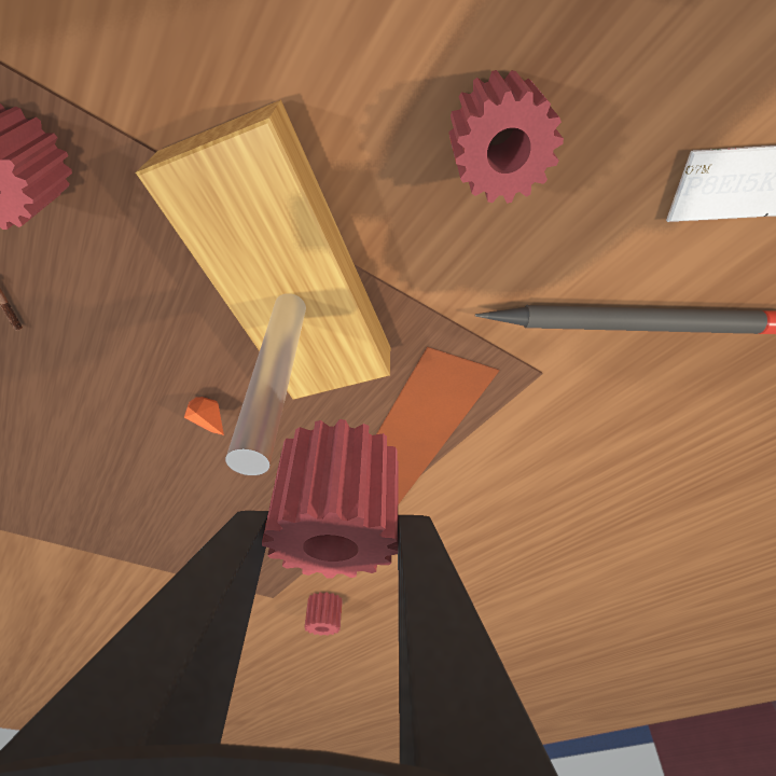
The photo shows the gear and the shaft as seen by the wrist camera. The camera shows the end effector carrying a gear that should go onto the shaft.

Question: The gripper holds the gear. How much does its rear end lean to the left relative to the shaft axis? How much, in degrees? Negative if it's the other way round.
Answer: 0
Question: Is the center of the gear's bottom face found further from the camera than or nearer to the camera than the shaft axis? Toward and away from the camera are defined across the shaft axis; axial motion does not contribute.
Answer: Nearer
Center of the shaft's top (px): x=247, y=462
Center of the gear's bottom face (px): x=340, y=458
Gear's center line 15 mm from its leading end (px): x=334, y=515
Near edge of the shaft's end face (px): x=248, y=449
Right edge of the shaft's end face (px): x=269, y=466
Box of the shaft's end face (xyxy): [225, 449, 269, 475]
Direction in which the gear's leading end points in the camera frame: [0.01, -0.70, 0.71]
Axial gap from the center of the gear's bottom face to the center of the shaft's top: 1 mm
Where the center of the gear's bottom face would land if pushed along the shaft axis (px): x=340, y=454
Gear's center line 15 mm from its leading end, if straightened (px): x=334, y=515
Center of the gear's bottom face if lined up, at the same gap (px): x=246, y=466
